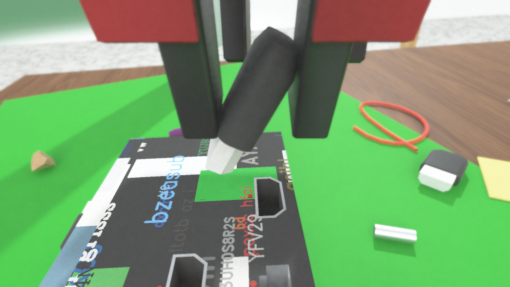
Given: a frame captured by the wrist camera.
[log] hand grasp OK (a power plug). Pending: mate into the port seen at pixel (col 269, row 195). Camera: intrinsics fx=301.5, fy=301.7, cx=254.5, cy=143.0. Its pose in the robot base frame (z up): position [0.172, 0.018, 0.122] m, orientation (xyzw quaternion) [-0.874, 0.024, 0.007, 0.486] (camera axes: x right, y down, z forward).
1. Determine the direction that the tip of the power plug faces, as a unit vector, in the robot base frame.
[-0.48, 0.02, -0.88]
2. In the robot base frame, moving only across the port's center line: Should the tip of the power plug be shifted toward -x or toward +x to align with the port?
+x
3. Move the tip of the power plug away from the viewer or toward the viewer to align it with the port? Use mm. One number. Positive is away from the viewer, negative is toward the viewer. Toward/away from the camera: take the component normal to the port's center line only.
2
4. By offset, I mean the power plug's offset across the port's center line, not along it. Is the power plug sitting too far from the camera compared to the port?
No
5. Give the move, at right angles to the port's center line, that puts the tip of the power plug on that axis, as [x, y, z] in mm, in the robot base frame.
[17.0, 2.7, 0.0]
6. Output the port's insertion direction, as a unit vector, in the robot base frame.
[0.00, 0.00, -1.00]
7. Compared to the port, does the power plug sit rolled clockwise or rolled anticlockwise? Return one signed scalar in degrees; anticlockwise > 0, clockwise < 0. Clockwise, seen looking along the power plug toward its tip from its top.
-1
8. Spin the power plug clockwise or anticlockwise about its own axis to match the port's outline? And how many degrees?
Anticlockwise, 1 deg
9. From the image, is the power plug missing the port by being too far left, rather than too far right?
Yes
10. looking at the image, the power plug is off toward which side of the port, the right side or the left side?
the left side
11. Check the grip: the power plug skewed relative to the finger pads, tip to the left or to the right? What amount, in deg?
Left, 27 deg
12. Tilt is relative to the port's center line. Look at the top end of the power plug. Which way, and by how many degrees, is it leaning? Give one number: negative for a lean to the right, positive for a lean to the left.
-29°
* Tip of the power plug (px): (220, 154)
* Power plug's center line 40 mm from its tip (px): (276, 51)
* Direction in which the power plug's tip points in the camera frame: [-0.45, 0.76, 0.47]
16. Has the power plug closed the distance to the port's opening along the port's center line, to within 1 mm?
No
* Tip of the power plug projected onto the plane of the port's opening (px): (225, 202)
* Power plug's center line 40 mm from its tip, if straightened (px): (206, 35)
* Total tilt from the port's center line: 29 deg
